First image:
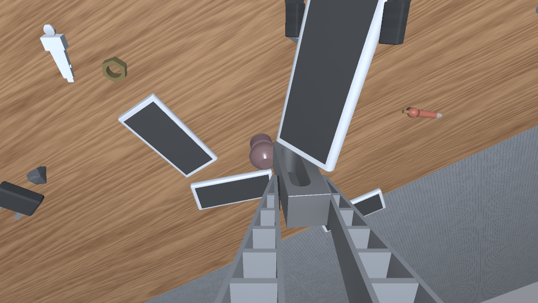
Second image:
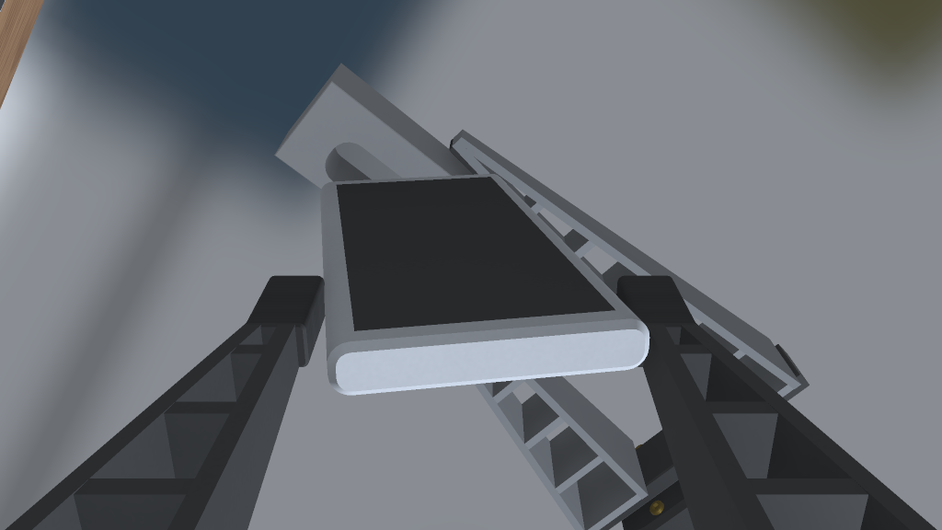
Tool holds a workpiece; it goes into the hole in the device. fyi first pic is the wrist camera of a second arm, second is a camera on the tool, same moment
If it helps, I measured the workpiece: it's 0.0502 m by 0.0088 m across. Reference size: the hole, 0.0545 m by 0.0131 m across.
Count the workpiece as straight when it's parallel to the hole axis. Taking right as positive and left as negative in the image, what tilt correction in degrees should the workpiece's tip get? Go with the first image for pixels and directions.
10°
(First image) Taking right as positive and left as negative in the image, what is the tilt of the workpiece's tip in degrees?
-10°
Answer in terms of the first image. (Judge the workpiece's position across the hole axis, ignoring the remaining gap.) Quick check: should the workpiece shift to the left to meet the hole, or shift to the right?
It should shift to the left.
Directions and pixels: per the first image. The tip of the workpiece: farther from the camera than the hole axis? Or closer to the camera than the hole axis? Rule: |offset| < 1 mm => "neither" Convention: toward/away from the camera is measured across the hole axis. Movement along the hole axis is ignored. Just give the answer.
farther
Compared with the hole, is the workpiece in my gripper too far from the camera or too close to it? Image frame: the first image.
It's too far from the camera.
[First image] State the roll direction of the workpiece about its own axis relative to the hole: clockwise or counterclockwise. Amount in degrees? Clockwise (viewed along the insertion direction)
counterclockwise, 40°
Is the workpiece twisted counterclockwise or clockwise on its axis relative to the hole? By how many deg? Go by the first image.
counterclockwise, 40°
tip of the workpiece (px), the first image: (303, 155)
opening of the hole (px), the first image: (294, 164)
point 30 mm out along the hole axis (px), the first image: (296, 125)
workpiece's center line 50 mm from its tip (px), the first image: (321, 88)
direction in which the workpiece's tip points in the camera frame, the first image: [-0.18, 0.86, 0.48]
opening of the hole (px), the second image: (409, 211)
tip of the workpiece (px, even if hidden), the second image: (413, 192)
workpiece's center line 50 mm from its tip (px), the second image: (439, 245)
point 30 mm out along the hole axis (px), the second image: (405, 253)
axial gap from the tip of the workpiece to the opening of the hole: 5.3 mm
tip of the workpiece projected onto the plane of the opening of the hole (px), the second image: (413, 185)
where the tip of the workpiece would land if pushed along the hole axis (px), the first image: (302, 161)
